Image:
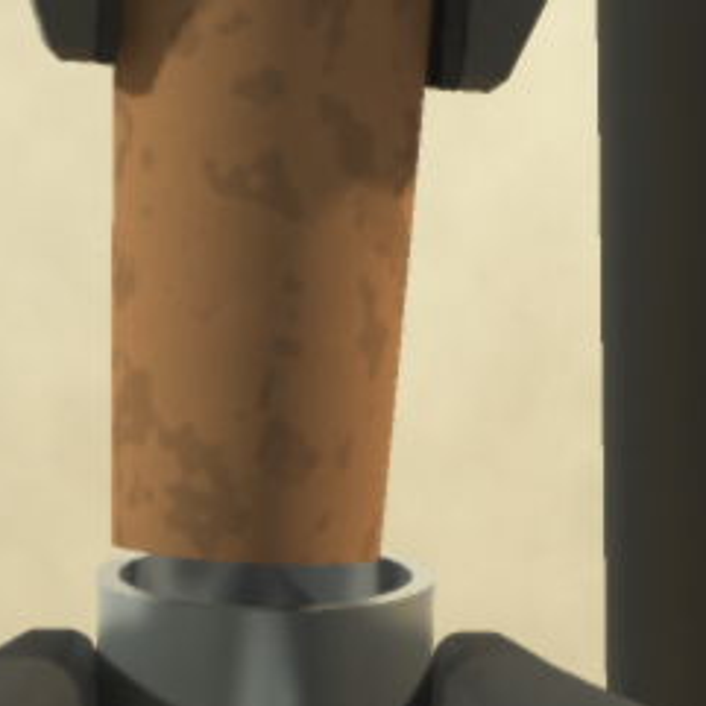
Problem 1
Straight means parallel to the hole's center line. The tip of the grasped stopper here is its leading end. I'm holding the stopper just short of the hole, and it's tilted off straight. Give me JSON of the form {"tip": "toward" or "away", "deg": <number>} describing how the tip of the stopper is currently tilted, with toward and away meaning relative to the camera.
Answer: {"tip": "toward", "deg": 6}
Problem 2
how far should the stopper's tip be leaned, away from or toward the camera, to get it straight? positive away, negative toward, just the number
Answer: +6°
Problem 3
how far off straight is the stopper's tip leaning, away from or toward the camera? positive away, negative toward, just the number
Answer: -6°
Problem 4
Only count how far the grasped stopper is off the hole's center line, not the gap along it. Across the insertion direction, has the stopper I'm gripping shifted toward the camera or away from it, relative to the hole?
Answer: It has shifted toward the camera.
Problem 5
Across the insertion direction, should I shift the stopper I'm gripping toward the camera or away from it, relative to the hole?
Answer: I should shift it away from the camera.
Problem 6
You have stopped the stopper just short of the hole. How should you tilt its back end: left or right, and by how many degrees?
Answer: Left, 3°
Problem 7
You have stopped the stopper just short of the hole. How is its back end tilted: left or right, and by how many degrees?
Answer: Right, 3°
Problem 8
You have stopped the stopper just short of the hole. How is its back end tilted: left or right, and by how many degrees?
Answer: Right, 3°
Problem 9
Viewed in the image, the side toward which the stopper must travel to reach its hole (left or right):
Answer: Right
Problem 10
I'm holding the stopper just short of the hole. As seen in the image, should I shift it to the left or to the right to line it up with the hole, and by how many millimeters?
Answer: To the right, 1.5 mm
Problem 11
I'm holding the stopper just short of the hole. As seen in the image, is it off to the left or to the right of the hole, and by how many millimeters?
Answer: To the left, 1.5 mm
